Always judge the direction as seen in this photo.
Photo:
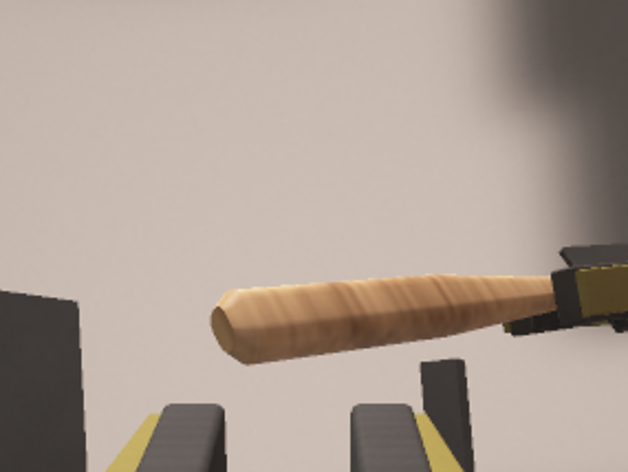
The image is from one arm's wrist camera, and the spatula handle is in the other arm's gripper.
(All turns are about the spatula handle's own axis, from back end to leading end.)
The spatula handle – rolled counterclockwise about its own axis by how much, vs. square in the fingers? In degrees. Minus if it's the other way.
+28
